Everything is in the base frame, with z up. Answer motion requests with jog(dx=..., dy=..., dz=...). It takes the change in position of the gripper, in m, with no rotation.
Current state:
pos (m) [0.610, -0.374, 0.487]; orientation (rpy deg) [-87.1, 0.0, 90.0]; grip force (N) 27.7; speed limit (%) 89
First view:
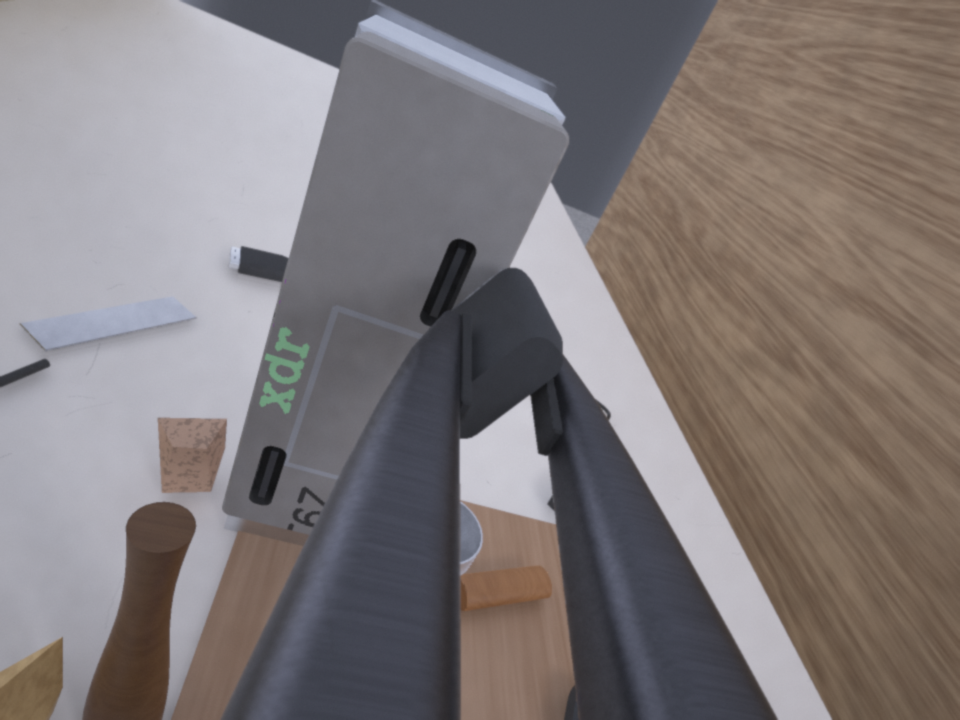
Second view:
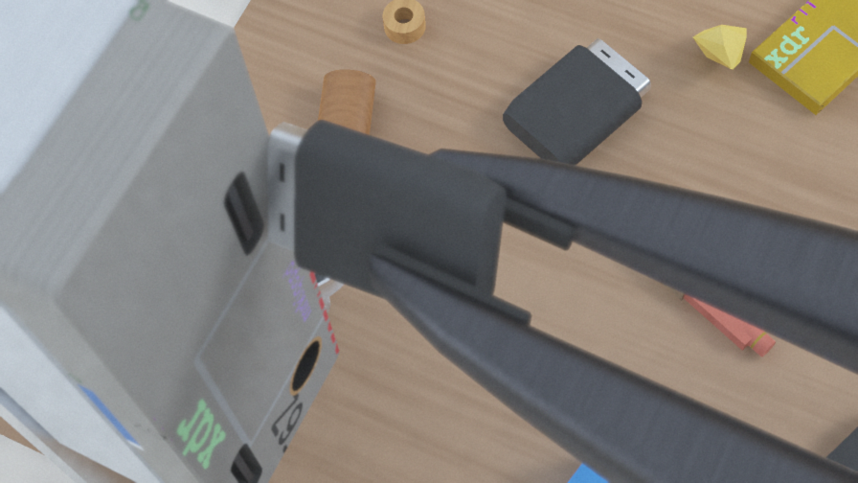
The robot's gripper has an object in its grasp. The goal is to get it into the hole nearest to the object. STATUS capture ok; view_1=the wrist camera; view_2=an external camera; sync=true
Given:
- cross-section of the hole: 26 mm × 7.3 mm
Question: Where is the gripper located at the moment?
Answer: [0.610, -0.374, 0.487]
